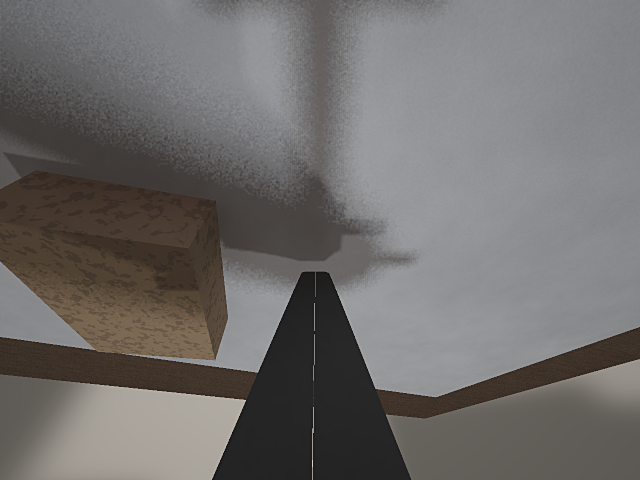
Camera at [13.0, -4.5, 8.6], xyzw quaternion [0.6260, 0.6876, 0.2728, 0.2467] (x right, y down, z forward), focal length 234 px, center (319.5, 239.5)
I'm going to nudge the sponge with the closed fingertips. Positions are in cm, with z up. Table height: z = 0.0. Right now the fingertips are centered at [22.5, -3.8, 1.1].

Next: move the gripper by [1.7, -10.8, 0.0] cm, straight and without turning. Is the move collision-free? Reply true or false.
false

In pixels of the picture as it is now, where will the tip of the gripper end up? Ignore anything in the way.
[108, 283]
